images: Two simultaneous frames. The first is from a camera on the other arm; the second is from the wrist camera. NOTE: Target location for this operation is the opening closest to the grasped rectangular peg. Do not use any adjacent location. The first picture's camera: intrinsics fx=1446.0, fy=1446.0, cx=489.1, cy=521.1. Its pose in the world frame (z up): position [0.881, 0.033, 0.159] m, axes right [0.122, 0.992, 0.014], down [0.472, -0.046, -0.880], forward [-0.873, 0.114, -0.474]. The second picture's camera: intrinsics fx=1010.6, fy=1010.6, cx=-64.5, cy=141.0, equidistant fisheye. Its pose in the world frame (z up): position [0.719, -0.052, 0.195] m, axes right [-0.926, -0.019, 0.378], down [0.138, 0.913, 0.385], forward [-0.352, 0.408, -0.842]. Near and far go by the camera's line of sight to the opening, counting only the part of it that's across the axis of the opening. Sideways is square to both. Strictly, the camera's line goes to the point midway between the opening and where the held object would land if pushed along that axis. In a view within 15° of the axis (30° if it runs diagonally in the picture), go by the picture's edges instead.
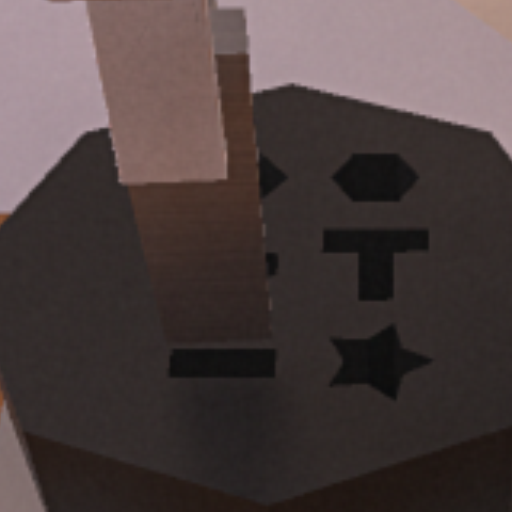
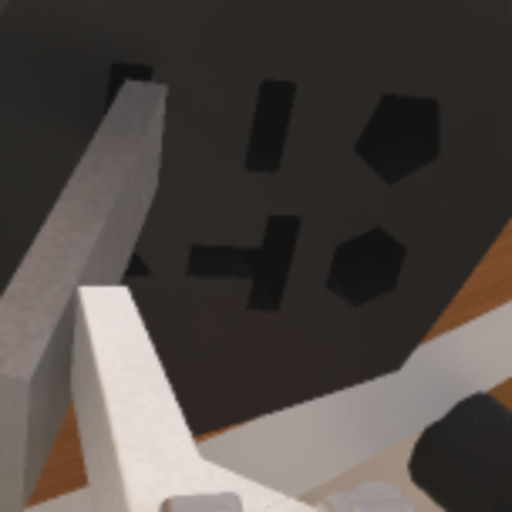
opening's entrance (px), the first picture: (222, 362)
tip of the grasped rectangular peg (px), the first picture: (218, 324)
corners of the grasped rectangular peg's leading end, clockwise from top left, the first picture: (165, 309), (270, 305), (272, 339), (166, 344)
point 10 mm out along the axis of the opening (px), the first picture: (216, 323)
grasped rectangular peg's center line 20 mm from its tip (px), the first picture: (210, 271)
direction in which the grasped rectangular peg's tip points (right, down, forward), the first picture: [-0.10, 0.32, 0.94]
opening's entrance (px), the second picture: (124, 116)
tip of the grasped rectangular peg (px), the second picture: (142, 134)
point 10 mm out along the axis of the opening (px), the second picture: (134, 137)
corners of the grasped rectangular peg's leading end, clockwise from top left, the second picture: (126, 79), (166, 84), (157, 186), (118, 180)
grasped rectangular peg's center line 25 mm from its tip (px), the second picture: (113, 197)
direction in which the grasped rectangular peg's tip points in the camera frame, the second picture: [0.35, -0.39, 0.85]
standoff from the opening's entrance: 8.1 mm
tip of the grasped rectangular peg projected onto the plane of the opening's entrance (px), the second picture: (133, 116)
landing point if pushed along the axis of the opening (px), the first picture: (223, 356)

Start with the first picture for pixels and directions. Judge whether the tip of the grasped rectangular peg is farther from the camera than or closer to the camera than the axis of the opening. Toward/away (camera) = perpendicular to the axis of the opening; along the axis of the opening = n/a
farther

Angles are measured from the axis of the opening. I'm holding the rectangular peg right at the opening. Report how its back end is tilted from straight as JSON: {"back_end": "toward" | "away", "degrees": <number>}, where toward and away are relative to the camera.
{"back_end": "toward", "degrees": 21}

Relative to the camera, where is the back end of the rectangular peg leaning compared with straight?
Toward the camera

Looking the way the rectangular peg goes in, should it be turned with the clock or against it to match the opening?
With it
